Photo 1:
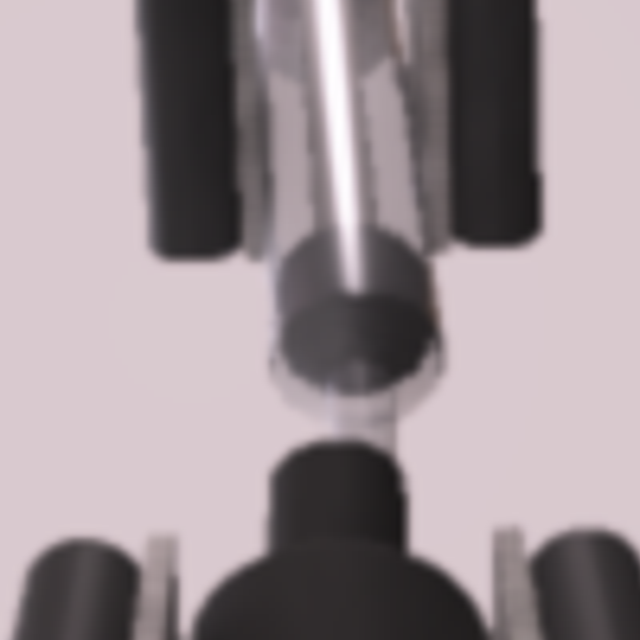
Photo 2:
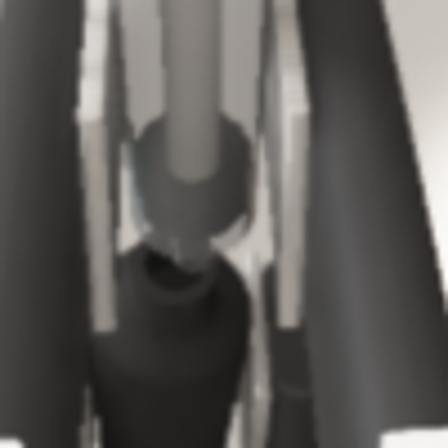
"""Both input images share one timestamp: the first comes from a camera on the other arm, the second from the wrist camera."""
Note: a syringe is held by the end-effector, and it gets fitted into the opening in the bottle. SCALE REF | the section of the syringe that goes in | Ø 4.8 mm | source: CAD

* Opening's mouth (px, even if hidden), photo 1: (337, 488)
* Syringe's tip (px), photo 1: (367, 467)
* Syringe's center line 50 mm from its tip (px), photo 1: (332, 74)
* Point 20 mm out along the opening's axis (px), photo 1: (335, 289)
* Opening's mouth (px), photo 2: (174, 263)
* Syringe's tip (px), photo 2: (194, 255)
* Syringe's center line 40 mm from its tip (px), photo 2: (191, 33)
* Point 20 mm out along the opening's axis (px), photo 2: (179, 179)
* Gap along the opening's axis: 1.9 mm
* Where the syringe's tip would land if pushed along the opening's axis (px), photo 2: (193, 263)
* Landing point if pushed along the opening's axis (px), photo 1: (367, 488)
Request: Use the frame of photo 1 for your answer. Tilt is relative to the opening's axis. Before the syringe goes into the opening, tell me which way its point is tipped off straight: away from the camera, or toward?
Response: Toward
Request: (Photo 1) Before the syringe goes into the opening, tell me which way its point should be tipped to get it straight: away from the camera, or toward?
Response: Away
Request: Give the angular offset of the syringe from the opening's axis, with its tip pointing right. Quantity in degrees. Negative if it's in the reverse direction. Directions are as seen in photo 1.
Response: +2
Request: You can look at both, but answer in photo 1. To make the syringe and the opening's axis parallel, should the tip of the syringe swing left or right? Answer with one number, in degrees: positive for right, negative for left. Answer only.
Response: -2
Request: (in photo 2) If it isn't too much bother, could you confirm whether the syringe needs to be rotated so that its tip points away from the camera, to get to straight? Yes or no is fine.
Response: Yes
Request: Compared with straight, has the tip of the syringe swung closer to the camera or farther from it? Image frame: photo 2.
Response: closer
